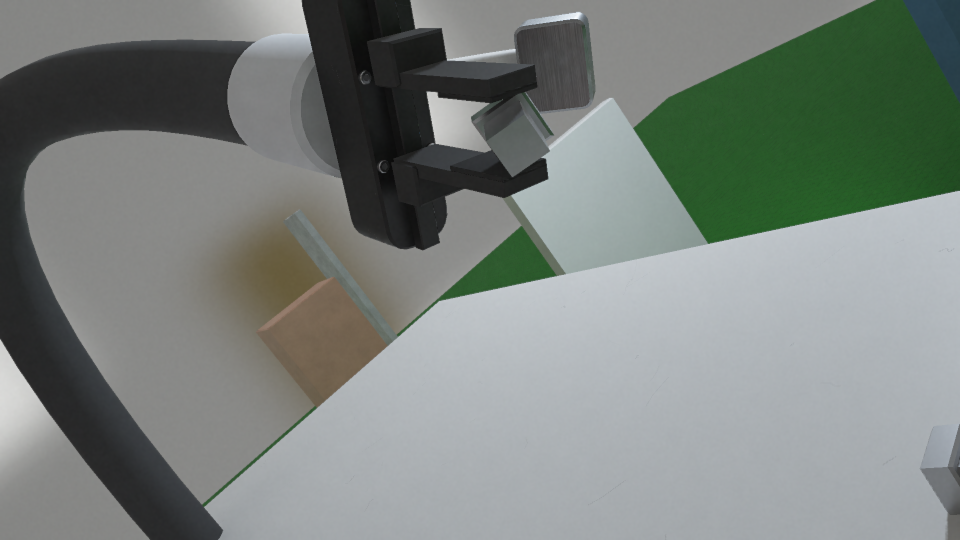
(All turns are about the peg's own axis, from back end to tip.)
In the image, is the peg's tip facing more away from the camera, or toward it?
toward
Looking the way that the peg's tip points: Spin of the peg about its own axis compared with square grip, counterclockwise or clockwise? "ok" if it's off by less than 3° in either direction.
clockwise
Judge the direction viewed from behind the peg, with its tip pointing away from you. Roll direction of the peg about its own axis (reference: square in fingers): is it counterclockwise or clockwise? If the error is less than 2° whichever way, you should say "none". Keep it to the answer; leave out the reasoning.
clockwise
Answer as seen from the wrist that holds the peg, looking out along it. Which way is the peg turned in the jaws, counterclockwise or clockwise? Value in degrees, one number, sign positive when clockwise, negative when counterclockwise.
27
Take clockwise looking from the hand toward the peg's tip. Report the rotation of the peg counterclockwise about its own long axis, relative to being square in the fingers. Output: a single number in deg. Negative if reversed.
-27
